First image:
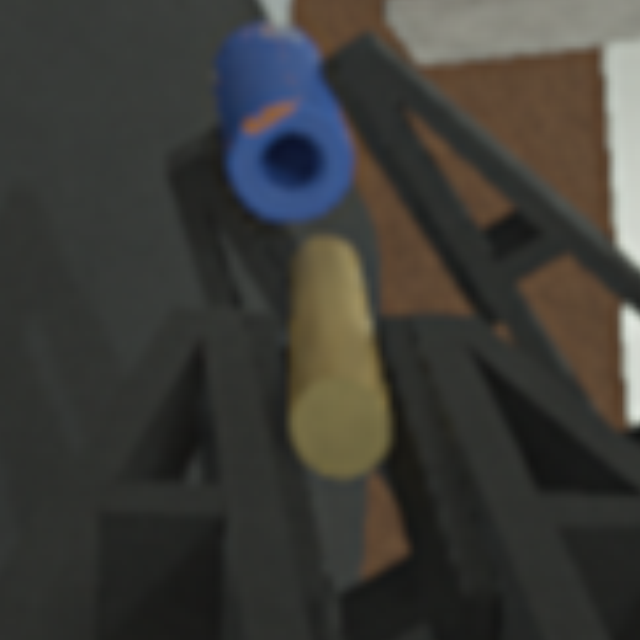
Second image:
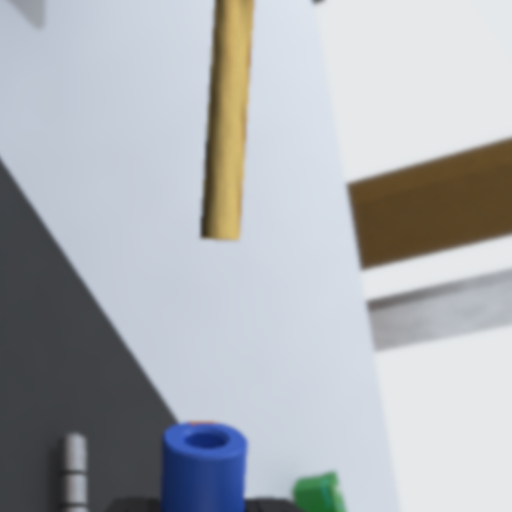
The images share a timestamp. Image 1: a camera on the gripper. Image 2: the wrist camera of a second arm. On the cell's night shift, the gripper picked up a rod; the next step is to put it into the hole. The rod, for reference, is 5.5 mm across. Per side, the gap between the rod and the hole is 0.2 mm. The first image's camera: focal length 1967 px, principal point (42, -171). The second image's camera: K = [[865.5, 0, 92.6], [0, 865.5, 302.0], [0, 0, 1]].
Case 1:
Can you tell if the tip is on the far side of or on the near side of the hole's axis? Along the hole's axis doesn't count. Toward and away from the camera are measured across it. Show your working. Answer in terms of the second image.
The second image: tip at (219, 239), hole at (204, 437)
The first image: tip at (325, 269), hole at (291, 164)
Let g be the gap along the axis, d the offset away from the second image's camera, and s the offset to the right in the second image
s ≈ 0.8 mm
In the second image it looks 27.0 mm out along the axis: 0.9 g + 0.43 d = 27.0
In the first image it looks 9.1 mm out along the axis: 0.37 g - 0.92 d - 0.16 s = 9.1
Solving: g = 29.2 mm, d = 1.7 mm
So: Far side
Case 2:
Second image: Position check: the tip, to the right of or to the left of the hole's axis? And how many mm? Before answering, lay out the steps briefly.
Tip at (219, 239), hole at (204, 437)
Gap along the axis ≈ 29.1 mm
Pushed straight in, it lands at (210, 432)
Its miss has a component of 5.7 px right
Scale that way ≈ 6.9 px/mm
Offset = 5.7 / 6.9 = 0.8 mm
So: Right, 0.8 mm
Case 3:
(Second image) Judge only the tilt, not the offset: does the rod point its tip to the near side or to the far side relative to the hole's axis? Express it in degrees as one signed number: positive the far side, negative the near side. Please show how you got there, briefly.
If it were straight, the rod would be seen about 77° from end-on
It's seen about 93° from end-on
Its rear end leans 93 - 77 = 16° to the far side, so its tip points to the near side
So: -16
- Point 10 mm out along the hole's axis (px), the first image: (301, 203)
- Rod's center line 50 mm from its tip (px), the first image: (338, 405)
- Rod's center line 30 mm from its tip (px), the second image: (233, 19)
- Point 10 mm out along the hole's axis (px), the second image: (207, 373)
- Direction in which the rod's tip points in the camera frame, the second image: [-0.06, 1.00, 0.02]
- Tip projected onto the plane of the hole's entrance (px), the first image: (291, 146)
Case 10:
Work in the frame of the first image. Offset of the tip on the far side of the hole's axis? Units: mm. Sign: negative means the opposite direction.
-1.8
